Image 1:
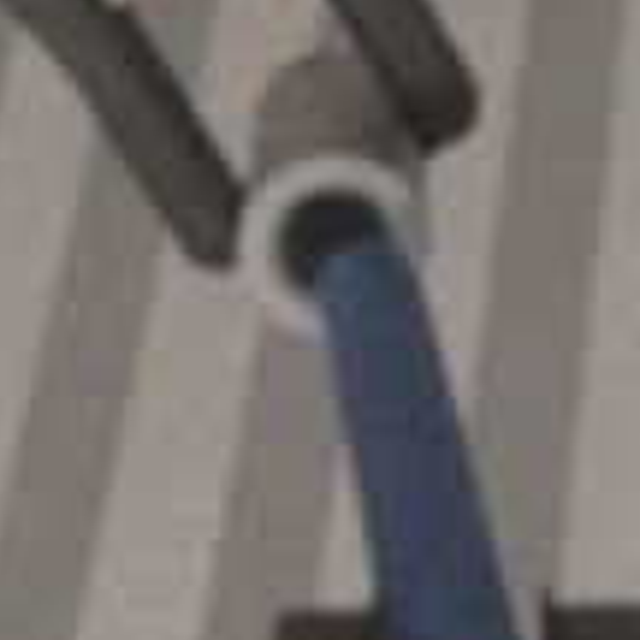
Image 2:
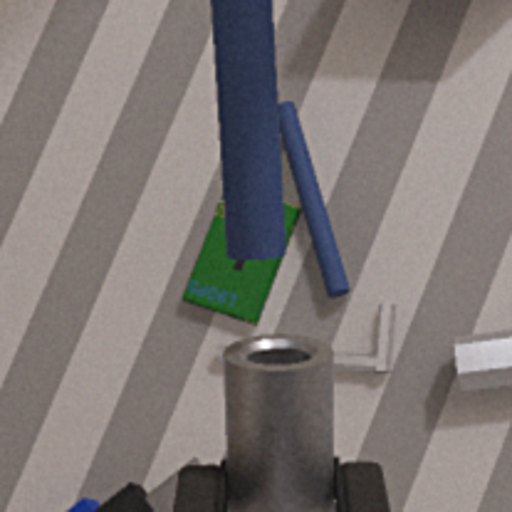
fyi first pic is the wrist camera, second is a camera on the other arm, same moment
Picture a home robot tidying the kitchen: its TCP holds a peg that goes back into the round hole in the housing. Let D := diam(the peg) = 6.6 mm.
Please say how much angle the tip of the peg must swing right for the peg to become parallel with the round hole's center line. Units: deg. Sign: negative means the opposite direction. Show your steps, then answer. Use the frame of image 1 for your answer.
Tip at [369, 290]
30 mm back along its center line: [419, 501]
If it were straight, that would be at [373, 469]
The difference has a component of 45.7 px right
At about 18.85 px/mm, that's 45.7 / 18.85 = 2.4 mm
Its rear end leans asin(2.4 / 30) = 5° that way, so its tip points left
So: 5
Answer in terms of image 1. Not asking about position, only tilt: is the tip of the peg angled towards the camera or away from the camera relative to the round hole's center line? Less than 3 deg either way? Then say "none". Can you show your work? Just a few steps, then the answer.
Tip at [369, 290]
30 mm back along its center line: [419, 501]
If it were straight, that would be at [373, 469]
The difference has a component of 34.2 px away from the camera
At about 17.52 px/mm, that's 34.2 / 17.52 = 2.0 mm
Its rear end leans asin(2.0 / 30) = 4° that way, so its tip points towards the camera
So: towards
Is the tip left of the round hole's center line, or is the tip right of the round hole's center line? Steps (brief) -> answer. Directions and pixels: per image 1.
Tip at [369, 290], round hole at [336, 248]
Gap along the axis ≈ 11.3 mm
Pushed straight in, it lands at [368, 236]
Its miss has a component of 32.0 px right
Scale that way ≈ 15.38 px/mm
Offset = 32.0 / 15.38 = 2.1 mm
So: right
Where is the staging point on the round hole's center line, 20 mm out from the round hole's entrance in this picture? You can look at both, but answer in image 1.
[335, 351]
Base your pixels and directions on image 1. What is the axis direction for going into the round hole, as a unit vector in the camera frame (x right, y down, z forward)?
[-0.02, -0.33, 0.94]
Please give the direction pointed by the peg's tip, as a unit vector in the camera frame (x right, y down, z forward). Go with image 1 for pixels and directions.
[-0.10, -0.39, 0.92]
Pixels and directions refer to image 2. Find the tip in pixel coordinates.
[256, 255]
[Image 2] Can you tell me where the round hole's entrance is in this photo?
[278, 351]
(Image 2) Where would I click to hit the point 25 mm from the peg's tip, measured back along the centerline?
[243, 23]
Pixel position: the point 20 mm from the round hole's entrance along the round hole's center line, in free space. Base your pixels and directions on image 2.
[275, 177]
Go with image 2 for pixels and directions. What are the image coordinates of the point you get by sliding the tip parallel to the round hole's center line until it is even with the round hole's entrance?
[258, 351]
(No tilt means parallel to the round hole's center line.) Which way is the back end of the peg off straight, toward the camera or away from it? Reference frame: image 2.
Away from the camera, by 6°.
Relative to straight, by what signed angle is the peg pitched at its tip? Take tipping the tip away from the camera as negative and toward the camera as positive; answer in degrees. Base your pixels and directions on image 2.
+6°
